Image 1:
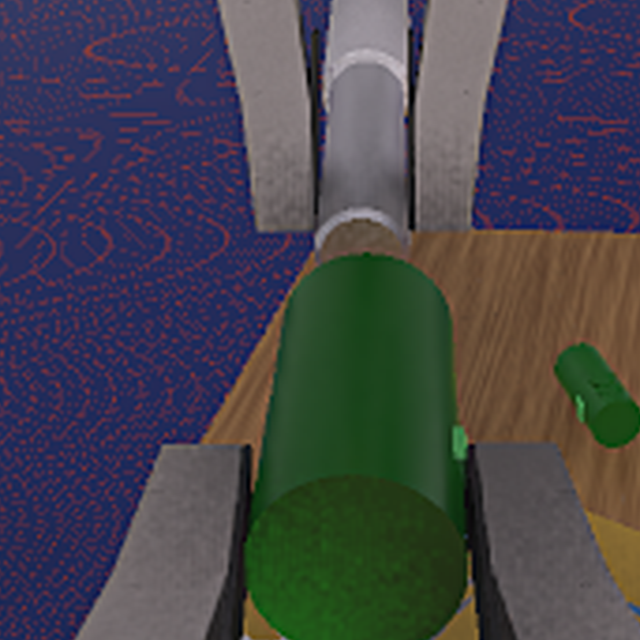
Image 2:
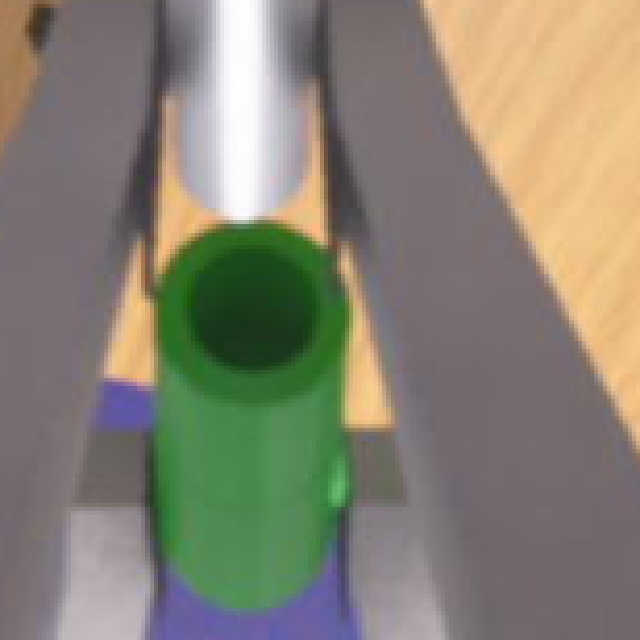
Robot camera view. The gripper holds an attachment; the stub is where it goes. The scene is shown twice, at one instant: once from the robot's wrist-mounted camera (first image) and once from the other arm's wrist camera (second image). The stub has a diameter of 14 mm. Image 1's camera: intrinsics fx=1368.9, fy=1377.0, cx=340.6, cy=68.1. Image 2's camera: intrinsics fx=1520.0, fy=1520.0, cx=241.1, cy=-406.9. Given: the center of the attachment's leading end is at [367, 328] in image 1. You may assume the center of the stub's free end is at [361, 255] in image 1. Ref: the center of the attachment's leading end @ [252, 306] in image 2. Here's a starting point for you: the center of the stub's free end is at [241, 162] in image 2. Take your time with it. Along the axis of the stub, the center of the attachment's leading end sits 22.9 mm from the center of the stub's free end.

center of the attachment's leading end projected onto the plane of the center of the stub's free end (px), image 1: [369, 245]
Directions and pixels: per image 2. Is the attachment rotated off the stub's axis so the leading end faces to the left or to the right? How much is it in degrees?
right, 0.8 deg
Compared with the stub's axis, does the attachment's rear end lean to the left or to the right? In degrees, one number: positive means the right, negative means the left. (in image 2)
-0.8
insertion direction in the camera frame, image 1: [0.03, -0.34, 0.94]
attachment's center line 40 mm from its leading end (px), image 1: [357, 535]
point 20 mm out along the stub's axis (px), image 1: [358, 327]
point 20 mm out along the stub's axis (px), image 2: [241, 277]
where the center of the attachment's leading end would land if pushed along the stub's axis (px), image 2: [253, 175]
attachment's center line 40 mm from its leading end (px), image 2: [246, 492]
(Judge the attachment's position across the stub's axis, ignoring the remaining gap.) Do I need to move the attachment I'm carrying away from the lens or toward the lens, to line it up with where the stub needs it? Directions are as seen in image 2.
I need to move it away from the lens.
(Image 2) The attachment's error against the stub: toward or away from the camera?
Toward
